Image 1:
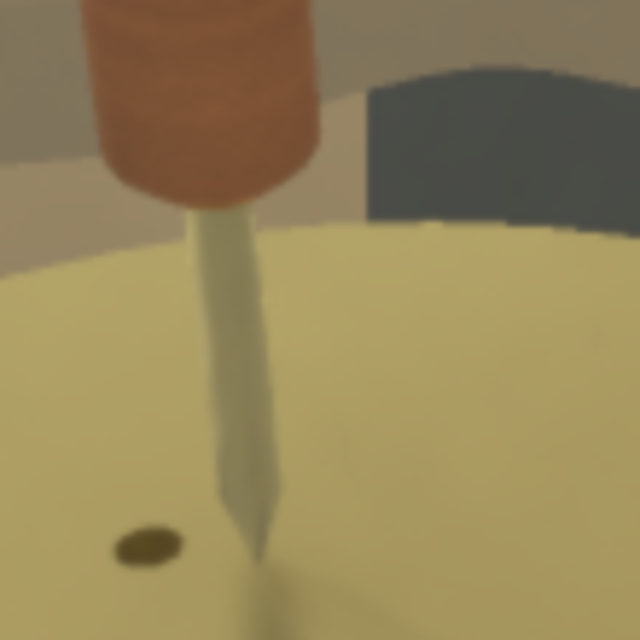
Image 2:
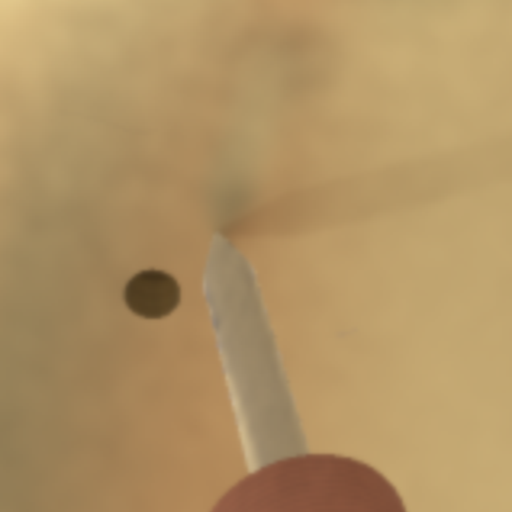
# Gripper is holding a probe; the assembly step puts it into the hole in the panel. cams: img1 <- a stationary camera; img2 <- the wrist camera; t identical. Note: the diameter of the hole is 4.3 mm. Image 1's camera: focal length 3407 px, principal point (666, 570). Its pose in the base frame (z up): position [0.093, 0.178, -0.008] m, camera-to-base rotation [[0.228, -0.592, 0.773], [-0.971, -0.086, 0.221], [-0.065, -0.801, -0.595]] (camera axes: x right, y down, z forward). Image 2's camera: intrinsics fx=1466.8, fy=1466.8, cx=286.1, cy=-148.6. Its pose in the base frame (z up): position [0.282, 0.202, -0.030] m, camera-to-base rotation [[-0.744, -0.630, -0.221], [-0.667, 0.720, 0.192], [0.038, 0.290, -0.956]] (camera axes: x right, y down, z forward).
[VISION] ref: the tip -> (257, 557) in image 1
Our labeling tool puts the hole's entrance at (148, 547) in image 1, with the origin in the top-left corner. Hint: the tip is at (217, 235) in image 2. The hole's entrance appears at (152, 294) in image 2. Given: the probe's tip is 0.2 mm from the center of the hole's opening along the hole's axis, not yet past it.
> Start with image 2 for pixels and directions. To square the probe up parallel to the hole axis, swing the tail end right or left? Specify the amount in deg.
9 deg left
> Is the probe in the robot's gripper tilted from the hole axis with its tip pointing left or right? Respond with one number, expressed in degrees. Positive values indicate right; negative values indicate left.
-9
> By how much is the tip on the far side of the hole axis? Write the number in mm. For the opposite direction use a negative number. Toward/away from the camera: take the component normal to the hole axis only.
-5.4
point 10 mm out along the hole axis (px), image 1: (122, 409)
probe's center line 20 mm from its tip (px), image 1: (228, 299)
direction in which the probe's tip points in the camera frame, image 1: [0.00, 0.71, 0.70]
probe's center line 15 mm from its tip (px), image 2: (251, 359)
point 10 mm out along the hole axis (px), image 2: (145, 378)
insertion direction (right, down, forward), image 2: [-0.04, -0.29, 0.96]
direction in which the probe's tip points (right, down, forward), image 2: [-0.19, -0.29, 0.94]
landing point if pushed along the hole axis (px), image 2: (217, 233)
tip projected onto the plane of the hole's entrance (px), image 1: (258, 560)
